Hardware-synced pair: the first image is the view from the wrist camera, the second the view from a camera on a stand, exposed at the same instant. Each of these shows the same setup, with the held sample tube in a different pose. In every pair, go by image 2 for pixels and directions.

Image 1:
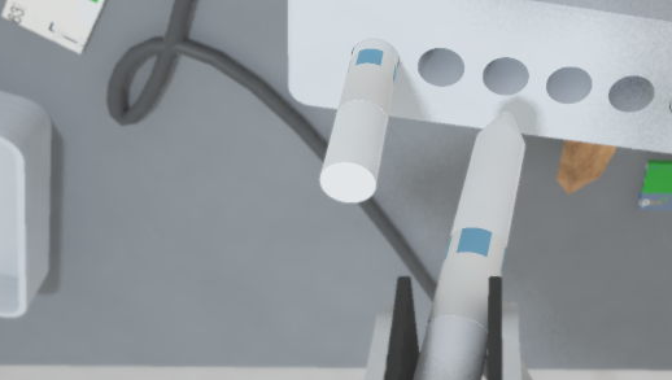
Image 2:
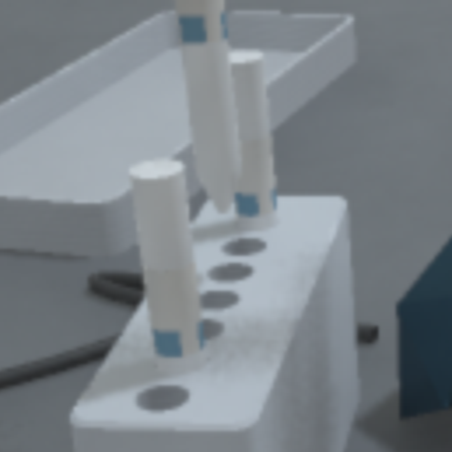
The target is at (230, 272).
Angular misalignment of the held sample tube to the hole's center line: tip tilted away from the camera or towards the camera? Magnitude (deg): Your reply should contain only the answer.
towards, 9 degrees
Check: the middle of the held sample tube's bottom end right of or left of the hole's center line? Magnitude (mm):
0 mm
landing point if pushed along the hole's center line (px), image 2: (230, 272)
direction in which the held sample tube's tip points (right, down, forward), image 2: [0.09, 0.93, 0.37]

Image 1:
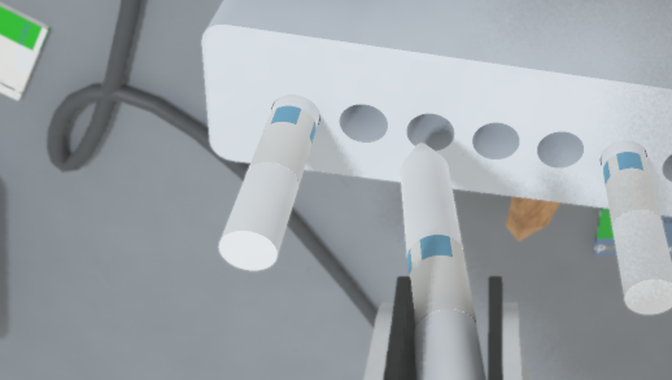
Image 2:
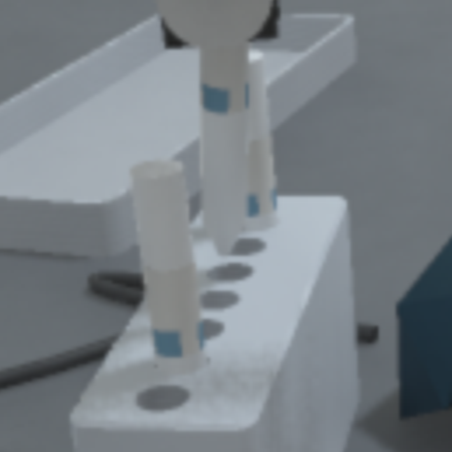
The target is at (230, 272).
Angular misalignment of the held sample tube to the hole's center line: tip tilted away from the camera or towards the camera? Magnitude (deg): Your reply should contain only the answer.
away, 9 degrees
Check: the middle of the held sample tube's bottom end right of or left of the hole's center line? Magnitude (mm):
left, 1 mm
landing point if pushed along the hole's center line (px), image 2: (225, 269)
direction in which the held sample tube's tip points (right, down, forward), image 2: [-0.05, 0.78, 0.63]

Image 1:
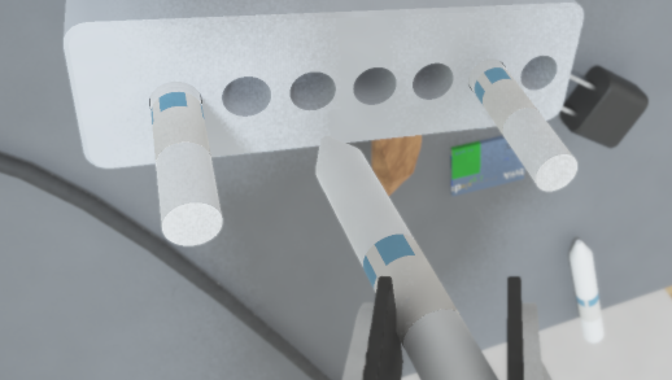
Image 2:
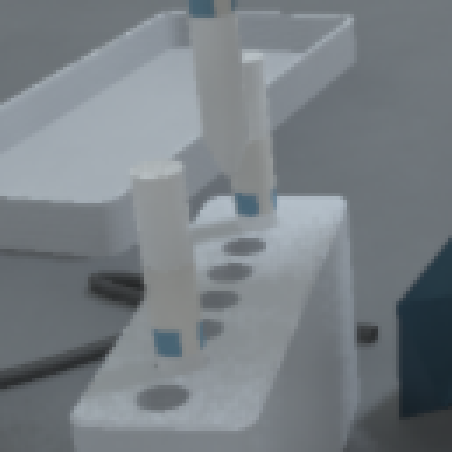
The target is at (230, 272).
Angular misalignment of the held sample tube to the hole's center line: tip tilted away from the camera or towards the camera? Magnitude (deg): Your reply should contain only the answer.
away, 5 degrees
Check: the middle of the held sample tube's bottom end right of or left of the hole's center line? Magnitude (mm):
right, 2 mm
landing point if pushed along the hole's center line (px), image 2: (240, 269)
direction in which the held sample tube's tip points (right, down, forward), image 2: [0.07, 0.81, 0.58]

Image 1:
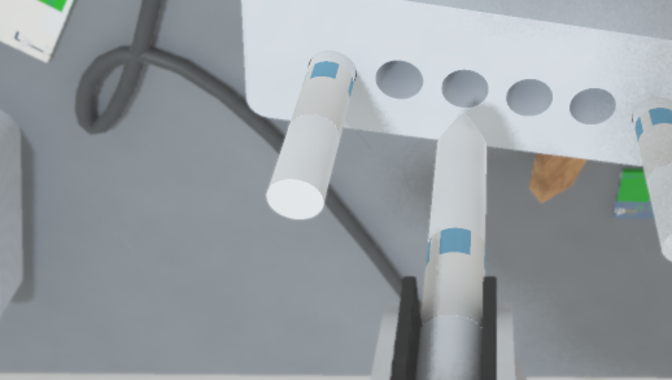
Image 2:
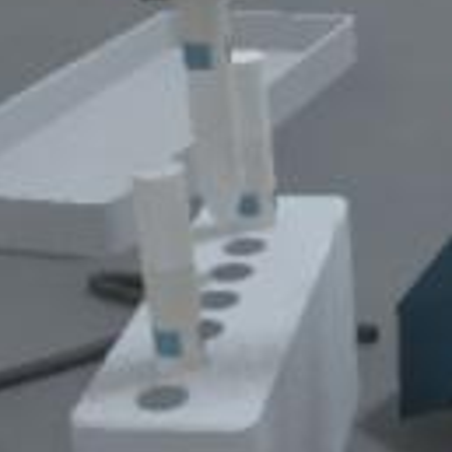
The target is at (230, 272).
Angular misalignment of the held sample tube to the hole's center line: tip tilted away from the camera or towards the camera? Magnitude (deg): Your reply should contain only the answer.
0 degrees
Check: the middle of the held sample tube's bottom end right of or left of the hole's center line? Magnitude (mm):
0 mm
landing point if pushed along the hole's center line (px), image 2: (230, 272)
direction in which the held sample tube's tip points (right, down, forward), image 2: [0.07, 0.86, 0.50]

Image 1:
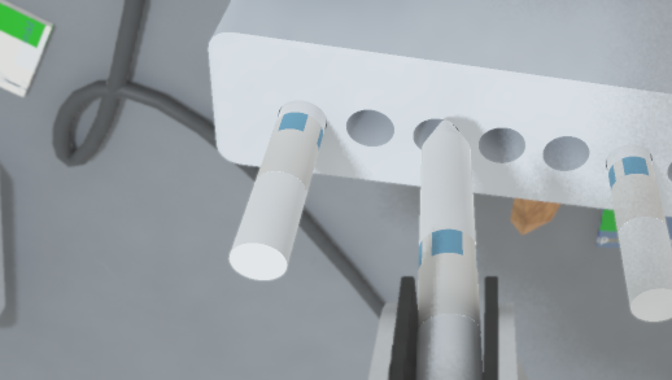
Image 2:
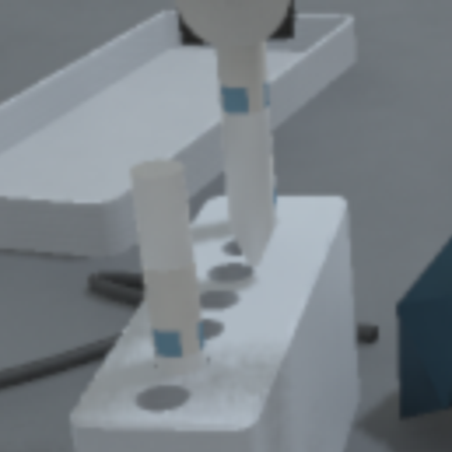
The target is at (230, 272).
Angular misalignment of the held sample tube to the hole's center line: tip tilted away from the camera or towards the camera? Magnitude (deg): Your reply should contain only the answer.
away, 4 degrees
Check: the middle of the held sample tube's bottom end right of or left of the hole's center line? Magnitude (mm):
right, 6 mm
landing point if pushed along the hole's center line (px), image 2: (255, 275)
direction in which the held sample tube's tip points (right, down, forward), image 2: [0.03, 0.83, 0.56]
